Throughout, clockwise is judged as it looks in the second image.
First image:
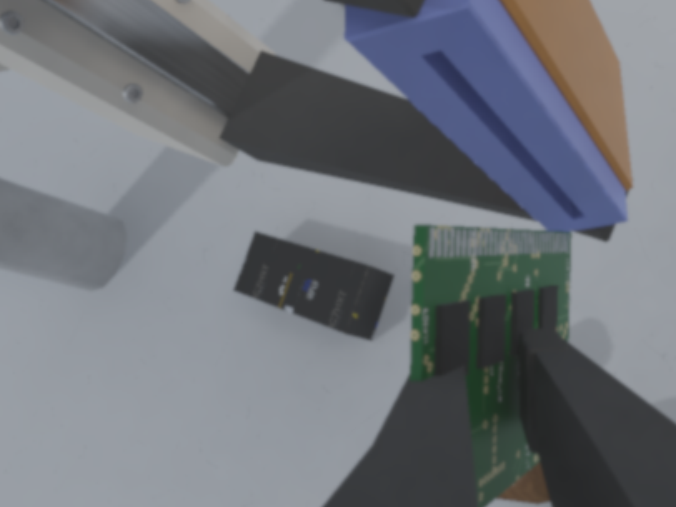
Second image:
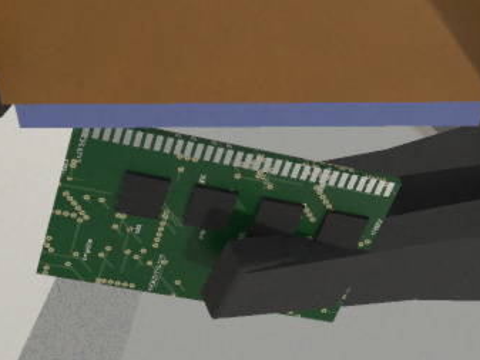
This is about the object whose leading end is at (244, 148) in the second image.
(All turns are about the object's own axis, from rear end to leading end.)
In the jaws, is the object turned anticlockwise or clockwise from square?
clockwise
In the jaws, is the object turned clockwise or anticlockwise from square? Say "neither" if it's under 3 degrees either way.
clockwise
